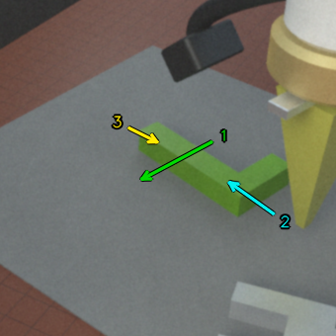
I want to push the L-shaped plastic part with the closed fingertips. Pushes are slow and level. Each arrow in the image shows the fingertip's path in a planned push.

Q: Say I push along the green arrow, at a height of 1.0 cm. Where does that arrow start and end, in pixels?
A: From (211, 142) to (142, 179)

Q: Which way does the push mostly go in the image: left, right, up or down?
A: left

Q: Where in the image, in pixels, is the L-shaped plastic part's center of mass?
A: (213, 169)

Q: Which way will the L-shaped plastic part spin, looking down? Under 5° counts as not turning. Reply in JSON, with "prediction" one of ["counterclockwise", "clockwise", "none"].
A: {"prediction": "counterclockwise"}
